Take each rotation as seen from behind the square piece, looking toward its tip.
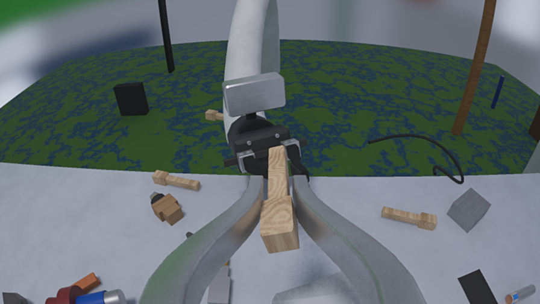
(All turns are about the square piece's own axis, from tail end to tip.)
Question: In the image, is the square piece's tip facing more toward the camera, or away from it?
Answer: away
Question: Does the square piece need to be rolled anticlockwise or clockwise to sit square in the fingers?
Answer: clockwise
